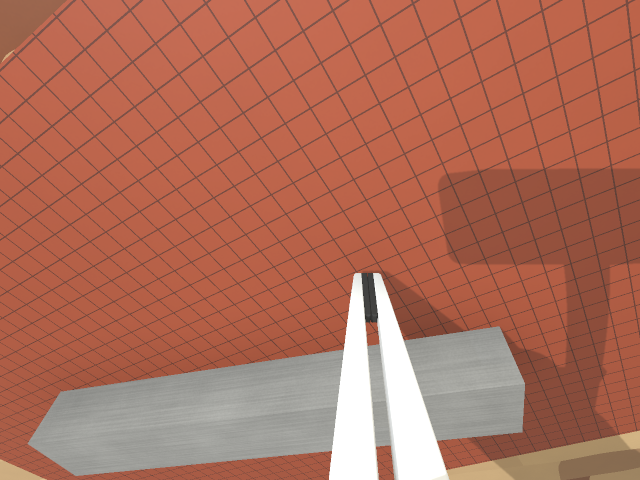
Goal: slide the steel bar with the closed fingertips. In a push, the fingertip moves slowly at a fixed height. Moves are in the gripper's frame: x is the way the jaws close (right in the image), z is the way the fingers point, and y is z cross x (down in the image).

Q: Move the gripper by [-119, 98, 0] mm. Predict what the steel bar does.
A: It slides, and turns counterclockwise by about 10° (seen from above).

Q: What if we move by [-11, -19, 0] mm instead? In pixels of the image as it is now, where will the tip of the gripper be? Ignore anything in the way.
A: [336, 236]

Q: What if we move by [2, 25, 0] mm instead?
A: [371, 320]

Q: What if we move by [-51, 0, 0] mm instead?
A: [235, 277]

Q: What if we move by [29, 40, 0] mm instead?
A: [430, 342]
